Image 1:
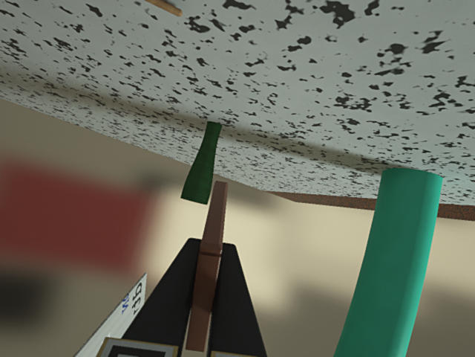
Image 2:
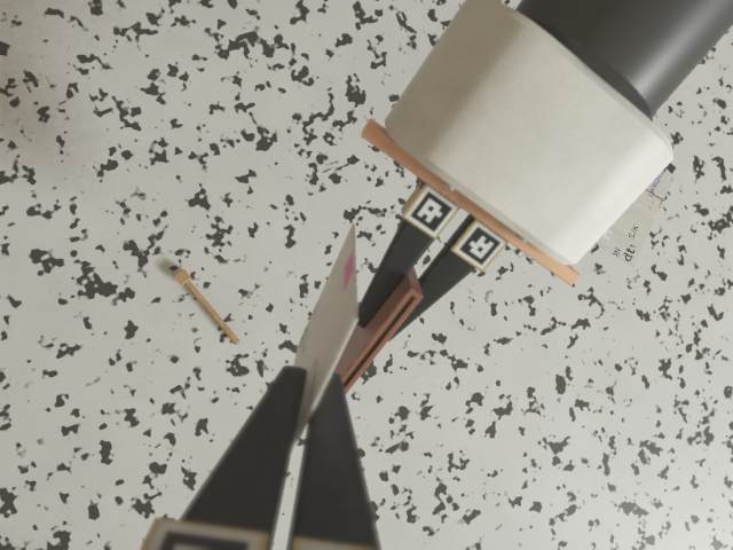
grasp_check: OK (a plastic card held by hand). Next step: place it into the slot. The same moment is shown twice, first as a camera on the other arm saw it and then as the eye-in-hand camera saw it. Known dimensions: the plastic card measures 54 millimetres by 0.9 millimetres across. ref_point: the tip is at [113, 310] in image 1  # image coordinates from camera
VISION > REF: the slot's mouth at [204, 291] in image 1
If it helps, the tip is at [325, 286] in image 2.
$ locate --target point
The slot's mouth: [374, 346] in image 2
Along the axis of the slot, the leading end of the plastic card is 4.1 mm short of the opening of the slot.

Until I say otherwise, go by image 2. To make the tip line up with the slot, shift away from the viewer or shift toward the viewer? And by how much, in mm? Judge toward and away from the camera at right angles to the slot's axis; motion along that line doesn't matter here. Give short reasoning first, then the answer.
Image 2: tip at [325, 286], slot at [374, 346]
Image 1: tip at [113, 310], slot at [204, 291]
Let g be the gap along the axis, d the offset away from image 2's camera, and s the offset to the right in image 2
s ≈ -21.1 mm
In image 2 it looks -23.9 mm out along the axis: 0.48 g + 0.87 d + 0.1 s = -23.9
In image 1 it looks 10.9 mm out along the axis: 0.79 g - 0.53 d + 0.32 s = 10.9
Solving: g = 4.0 mm, d = -27.3 mm
Answer: away, 27.3 mm
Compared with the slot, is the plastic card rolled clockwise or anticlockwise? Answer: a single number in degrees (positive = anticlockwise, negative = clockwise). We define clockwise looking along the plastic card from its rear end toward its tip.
10
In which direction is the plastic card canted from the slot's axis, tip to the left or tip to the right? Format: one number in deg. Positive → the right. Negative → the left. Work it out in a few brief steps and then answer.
Tip at [325, 286]
50 mm back along its center line: [316, 346]
If it were straight, that would be at [312, 350]
The difference has a component of 4.0 px to the right
At about 3.47 px/mm, that's 4.0 / 3.47 = 1.2 mm
Its rear end leans asin(1.2 / 50) = 1° that way, so its tip points to the left
Answer: -1
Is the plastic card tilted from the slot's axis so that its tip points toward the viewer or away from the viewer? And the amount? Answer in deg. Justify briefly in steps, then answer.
If it were straight, the plastic card would be seen about 22° from end-on
It's seen about 20° from end-on
Its rear end leans 22 - 20 = 2° toward the viewer, so its tip points away from the viewer
Answer: away, 2 deg
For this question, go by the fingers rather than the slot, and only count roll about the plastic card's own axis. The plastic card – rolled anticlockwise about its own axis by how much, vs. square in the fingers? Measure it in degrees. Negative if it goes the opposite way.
-13
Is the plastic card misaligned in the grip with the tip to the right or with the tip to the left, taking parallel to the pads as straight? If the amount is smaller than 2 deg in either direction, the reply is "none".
none
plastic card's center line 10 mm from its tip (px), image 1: [111, 332]
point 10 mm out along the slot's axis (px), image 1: [201, 311]
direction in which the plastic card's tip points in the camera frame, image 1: [0.16, -0.95, -0.26]
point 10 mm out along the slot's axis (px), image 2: [375, 359]
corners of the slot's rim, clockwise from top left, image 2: [411, 295], [415, 298], [340, 394], [336, 391]
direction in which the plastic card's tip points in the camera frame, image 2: [-0.03, -0.32, 0.95]
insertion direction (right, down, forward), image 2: [-0.01, -0.35, 0.94]
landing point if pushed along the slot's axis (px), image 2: [326, 282]
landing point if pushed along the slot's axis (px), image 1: [113, 301]
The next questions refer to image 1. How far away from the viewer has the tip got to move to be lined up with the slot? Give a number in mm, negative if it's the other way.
7.4
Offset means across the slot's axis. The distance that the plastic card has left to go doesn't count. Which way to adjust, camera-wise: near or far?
Far.
